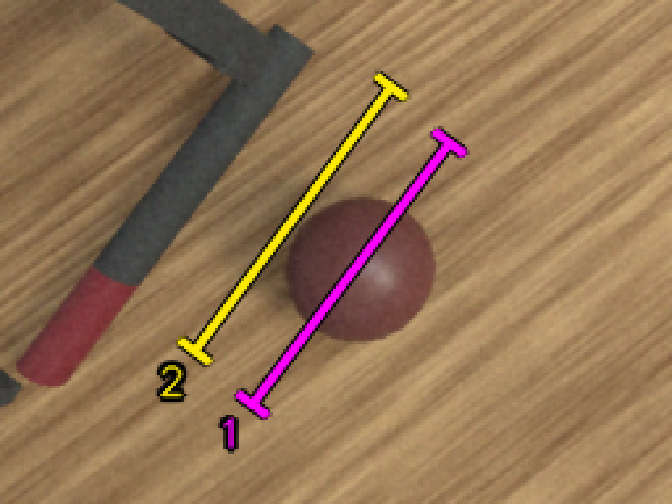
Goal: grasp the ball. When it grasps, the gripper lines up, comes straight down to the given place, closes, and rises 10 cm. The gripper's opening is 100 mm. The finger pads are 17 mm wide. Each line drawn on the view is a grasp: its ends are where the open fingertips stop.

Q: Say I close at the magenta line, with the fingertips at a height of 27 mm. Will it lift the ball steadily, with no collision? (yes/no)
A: yes
